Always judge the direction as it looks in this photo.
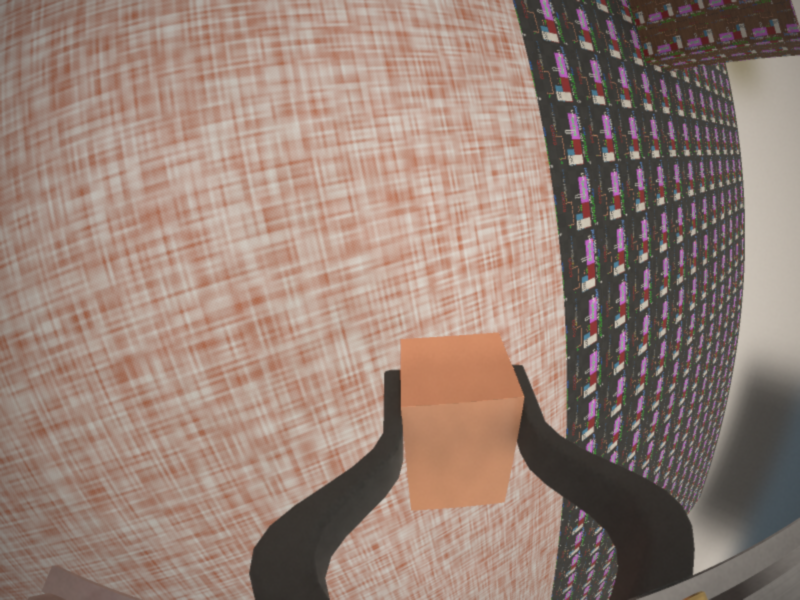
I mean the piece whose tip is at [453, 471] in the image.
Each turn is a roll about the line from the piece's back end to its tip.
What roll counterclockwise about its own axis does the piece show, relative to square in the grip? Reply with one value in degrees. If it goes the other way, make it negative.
-1
